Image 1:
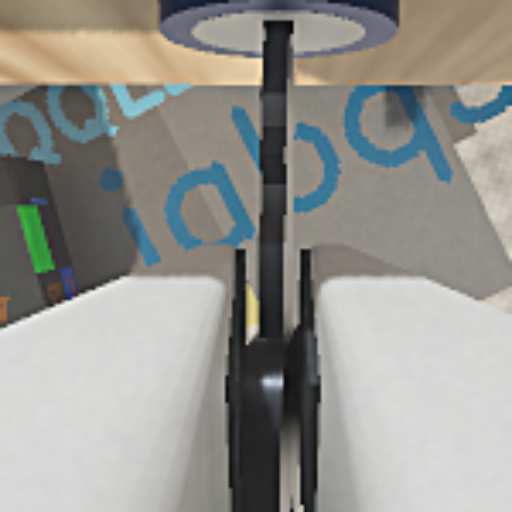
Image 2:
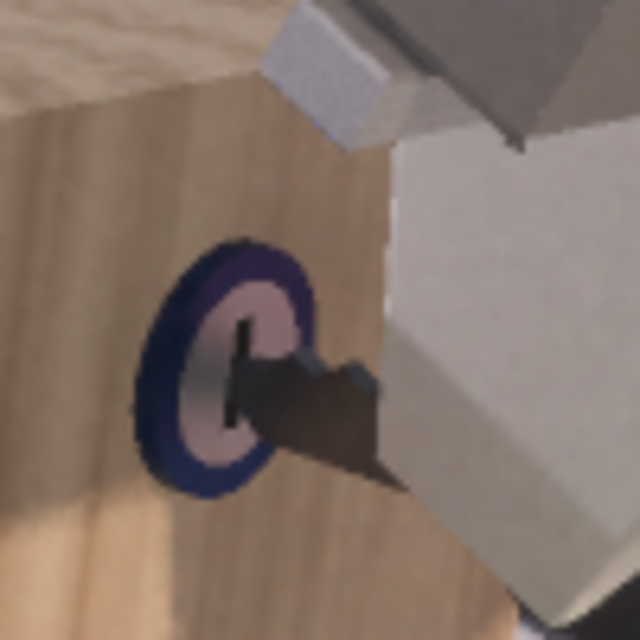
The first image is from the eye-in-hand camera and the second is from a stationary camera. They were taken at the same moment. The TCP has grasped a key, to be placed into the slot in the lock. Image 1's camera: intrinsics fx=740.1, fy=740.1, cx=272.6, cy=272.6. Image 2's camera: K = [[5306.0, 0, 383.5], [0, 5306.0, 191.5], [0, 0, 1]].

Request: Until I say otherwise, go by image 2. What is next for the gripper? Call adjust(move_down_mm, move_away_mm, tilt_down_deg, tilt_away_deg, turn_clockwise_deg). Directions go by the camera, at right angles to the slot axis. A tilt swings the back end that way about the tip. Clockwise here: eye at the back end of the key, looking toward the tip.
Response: adjust(0.0, 0.0, 0, 0, 6)
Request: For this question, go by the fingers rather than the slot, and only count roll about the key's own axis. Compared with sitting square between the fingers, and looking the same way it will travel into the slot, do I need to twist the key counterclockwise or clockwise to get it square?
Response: clockwise
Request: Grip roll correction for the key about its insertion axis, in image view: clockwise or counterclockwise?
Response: clockwise
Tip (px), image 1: (278, 35)
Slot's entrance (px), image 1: (278, 33)
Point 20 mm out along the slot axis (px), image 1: (277, 266)
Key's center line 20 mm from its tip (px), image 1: (276, 268)
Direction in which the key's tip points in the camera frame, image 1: [0.01, -1.00, -0.08]
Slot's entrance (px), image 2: (238, 373)
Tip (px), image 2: (239, 373)
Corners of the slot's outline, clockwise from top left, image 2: (236, 319), (255, 314), (239, 426), (221, 431)
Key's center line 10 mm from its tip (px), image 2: (343, 409)
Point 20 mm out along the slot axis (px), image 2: (449, 446)
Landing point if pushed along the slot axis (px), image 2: (238, 372)
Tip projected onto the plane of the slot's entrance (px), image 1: (278, 33)
